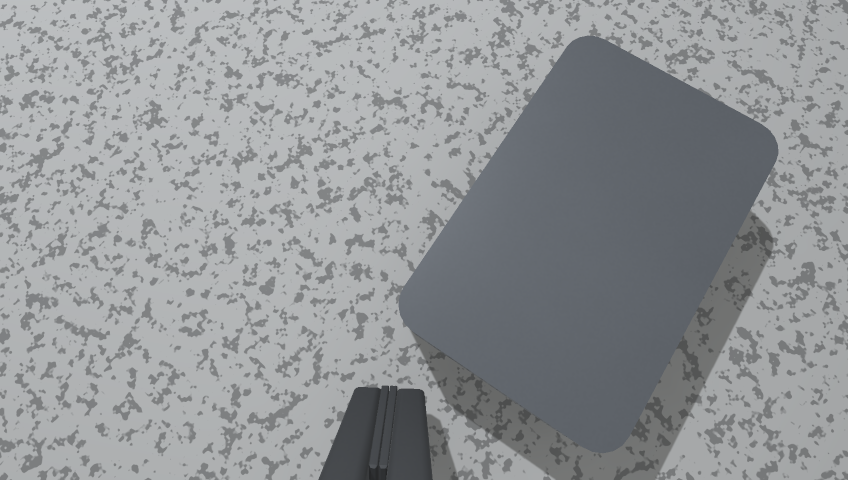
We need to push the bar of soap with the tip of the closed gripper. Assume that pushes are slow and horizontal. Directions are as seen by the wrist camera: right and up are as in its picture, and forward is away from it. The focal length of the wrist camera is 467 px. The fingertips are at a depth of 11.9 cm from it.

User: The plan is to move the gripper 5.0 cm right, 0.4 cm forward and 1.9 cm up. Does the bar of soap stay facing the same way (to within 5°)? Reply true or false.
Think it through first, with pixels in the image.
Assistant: The push goes from (389, 401) to (580, 324).
In the image, it goes mostly right.
The center of mass is at (577, 235). Projected to the push's height, it's at (571, 240).
The push's line passes below the center of mass.
Pushing right, below the center of mass, turns it counterclockwise.
Answer: false

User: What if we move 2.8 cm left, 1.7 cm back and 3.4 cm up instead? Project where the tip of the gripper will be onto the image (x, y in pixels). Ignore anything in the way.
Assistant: (258, 273)
